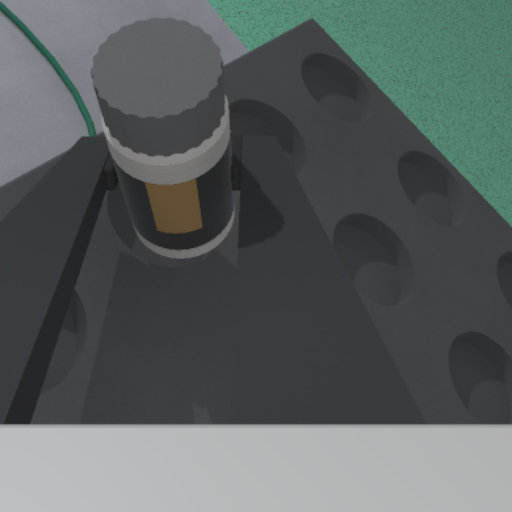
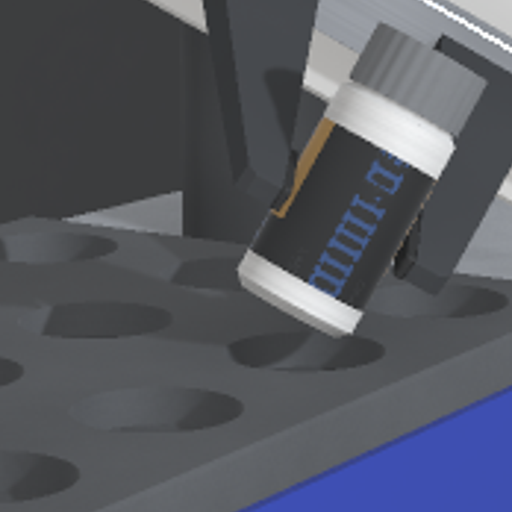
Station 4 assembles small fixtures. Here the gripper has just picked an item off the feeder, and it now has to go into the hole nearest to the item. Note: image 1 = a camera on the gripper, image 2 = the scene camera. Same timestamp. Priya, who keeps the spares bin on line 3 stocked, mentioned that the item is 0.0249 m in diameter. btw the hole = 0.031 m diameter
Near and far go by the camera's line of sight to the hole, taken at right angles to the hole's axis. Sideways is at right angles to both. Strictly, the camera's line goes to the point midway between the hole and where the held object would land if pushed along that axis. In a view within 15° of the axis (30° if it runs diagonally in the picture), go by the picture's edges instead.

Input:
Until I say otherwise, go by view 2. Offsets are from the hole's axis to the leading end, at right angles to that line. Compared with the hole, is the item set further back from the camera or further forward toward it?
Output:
Further back
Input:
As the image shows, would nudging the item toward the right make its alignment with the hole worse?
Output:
No
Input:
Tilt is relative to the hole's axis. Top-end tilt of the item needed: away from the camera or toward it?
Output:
The top end needs tilting 10° toward the camera.
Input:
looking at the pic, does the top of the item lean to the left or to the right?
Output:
right
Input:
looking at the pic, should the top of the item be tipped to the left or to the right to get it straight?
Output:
left
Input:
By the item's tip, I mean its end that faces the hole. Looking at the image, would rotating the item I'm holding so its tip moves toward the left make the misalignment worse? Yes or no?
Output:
Yes
